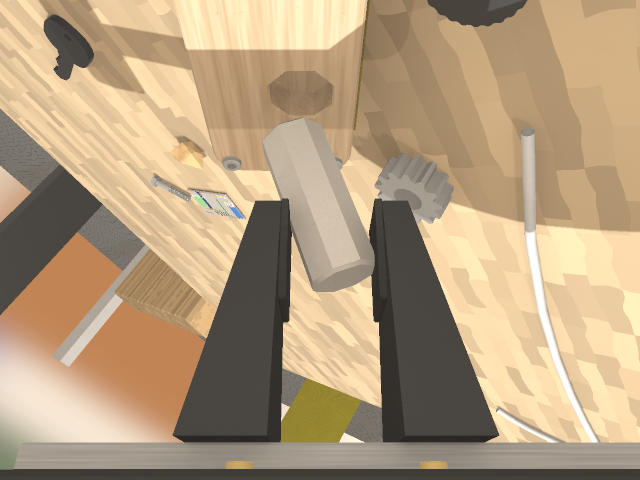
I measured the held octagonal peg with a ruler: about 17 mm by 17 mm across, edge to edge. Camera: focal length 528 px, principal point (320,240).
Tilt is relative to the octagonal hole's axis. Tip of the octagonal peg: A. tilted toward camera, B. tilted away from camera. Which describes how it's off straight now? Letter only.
A

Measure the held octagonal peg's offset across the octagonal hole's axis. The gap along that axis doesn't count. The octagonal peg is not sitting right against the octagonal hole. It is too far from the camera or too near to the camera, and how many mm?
Too far from the camera, by 7.1 mm.

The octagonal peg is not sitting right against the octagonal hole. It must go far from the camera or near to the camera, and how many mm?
Near to the camera, by 7.1 mm.

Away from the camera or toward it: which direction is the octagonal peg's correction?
Toward the camera.

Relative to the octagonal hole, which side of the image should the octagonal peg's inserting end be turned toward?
Right

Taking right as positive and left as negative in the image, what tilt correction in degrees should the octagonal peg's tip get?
19°

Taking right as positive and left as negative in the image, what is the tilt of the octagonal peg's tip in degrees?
-19°

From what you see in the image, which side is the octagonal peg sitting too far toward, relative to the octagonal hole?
The left
